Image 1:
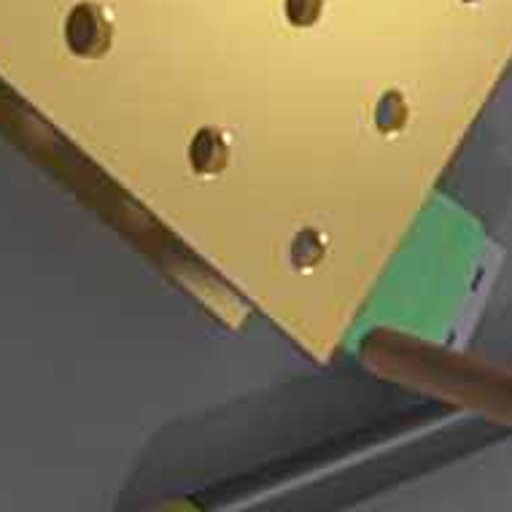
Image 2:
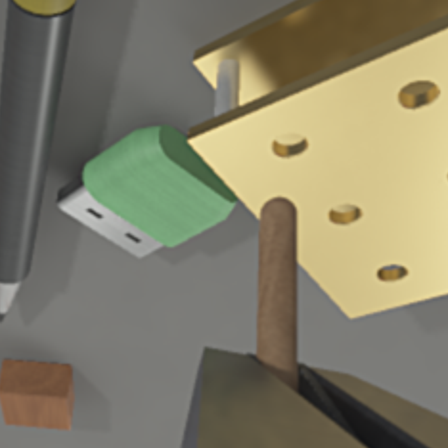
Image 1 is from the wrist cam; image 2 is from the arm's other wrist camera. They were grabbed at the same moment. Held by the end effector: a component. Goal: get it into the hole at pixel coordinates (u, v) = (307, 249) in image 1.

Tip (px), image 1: (364, 344)
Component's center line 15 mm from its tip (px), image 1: (446, 374)
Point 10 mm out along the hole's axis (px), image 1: (352, 263)
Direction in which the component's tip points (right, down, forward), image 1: [-0.65, -0.29, 0.70]
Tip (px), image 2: (278, 201)
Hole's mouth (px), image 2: (289, 146)
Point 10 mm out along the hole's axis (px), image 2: (289, 184)
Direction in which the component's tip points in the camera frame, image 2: [0.13, -0.87, 0.47]
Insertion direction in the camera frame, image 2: [0.13, -0.87, 0.47]
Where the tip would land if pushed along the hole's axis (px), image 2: (279, 99)
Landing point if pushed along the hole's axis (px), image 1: (250, 302)
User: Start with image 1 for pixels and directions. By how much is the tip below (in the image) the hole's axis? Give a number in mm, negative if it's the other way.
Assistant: 10
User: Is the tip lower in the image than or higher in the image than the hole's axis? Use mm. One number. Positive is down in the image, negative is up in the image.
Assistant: 10
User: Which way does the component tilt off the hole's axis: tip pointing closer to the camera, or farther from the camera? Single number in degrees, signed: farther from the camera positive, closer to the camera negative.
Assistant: 0
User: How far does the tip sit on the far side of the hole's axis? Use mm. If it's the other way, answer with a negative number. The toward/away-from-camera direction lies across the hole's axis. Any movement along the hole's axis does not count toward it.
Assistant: -8
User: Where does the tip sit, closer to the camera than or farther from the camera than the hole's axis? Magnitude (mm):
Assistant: 8 mm closer
